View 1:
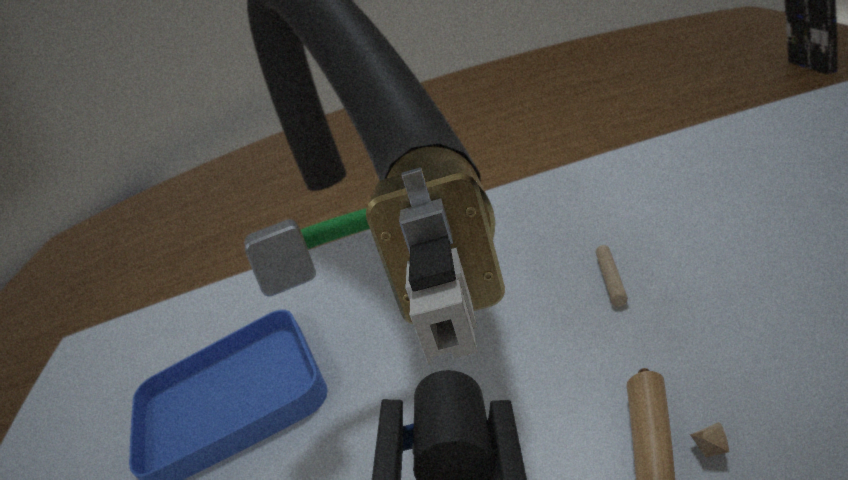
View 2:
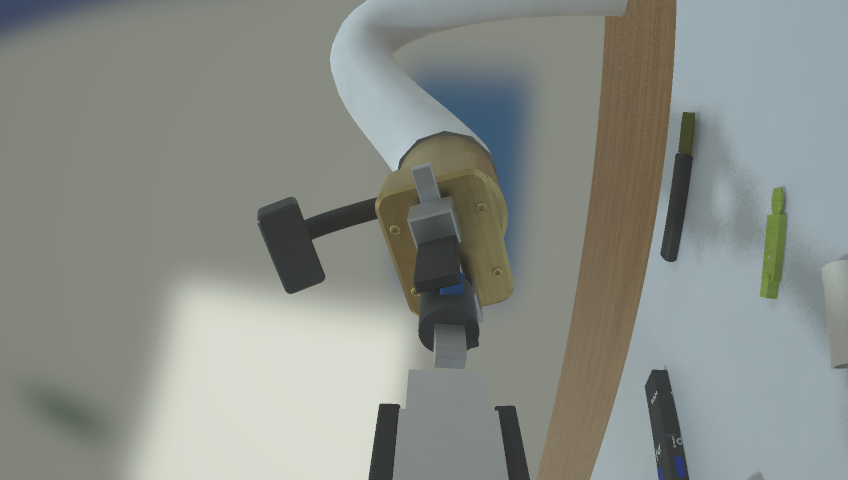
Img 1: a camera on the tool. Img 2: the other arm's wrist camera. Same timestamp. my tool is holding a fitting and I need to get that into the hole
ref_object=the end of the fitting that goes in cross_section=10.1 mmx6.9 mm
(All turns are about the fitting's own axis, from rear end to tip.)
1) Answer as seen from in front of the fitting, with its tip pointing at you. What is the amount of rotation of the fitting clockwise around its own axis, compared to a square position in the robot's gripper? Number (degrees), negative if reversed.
21.0
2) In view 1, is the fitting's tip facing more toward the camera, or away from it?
Away
